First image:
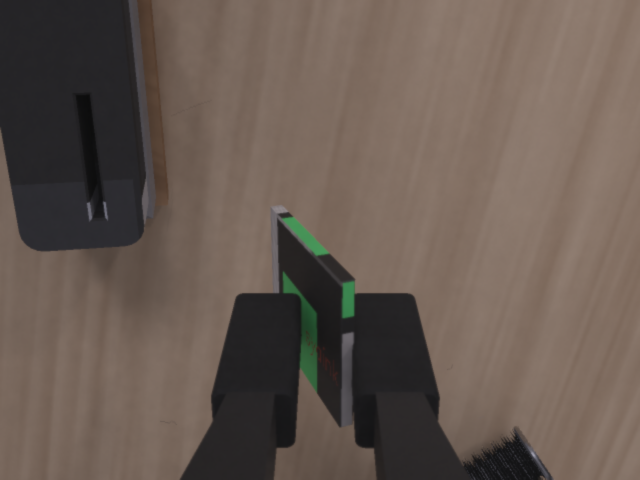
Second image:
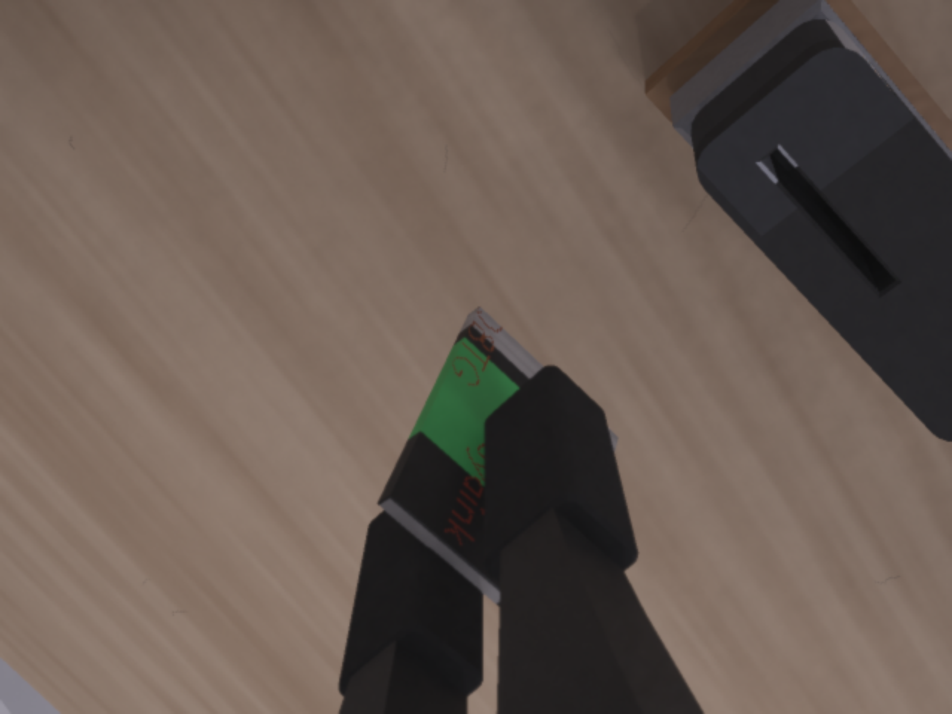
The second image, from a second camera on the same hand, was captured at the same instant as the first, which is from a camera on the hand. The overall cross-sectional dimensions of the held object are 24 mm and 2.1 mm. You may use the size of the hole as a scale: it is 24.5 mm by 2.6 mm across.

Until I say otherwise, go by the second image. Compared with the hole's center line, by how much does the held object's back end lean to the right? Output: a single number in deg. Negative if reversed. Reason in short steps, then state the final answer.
Leading end at (545, 376)
30 mm back along its center line: (478, 561)
If it were straight, that would be at (522, 534)
The difference has a component of 51.2 px to the left
At about 10.11 px/mm, that's 51.2 / 10.11 = 5.1 mm
Its back end leans asin(5.1 / 30) = 10° that way, so its leading end points to the right
=> -10
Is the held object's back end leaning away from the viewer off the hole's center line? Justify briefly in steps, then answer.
Leading end at (545, 376)
30 mm back along its center line: (478, 561)
If it were straight, that would be at (522, 534)
The difference has a component of 28.4 px away from the viewer
At about 8.28 px/mm, that's 28.4 / 8.28 = 3.4 mm
Its back end leans asin(3.4 / 30) = 7° that way, so its leading end points toward the viewer
=> Yes
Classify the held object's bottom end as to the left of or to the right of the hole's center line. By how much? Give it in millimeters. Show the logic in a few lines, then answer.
Leading end at (545, 376), hole at (830, 223)
Gap along the axis ≈ 21.5 mm
Pushed straight in, it lands at (556, 297)
Its miss has a component of 280.2 px to the left
Scale that way ≈ 7.71 px/mm
Offset = 280.2 / 7.71 = 36.3 mm
=> 36.3 mm left
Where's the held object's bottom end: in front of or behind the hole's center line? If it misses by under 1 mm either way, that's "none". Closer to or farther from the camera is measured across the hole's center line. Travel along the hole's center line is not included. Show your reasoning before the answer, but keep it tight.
The second image: leading end at (545, 376), hole at (830, 223)
The first image: leading end at (277, 268), hole at (90, 159)
Let g be the gap along the axis, d the offset away from the second image's camera, and s the offset to the right in the second image
s ≈ -36.3 mm
In the second image it looks 3.9 mm out along the axis: 0.41 g + 0.87 d + 0.28 s = 3.9
In the first image it looks 4.1 mm out along the axis: 0.31 g - 0.95 d - 0.08 s = 4.1
Solving: g = 21.8 mm, d = 5.9 mm
=> Behind
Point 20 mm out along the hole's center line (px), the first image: (75, 192)
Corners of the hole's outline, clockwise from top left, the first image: (75, 95), (89, 95), (105, 218), (91, 219)
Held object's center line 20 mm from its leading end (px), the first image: (317, 318)
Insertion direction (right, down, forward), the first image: [-0.16, -0.38, 0.91]
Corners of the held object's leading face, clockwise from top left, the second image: (468, 313), (480, 305), (618, 436), (606, 443)
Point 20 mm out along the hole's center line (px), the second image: (859, 291)
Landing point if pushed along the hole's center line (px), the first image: (266, 225)
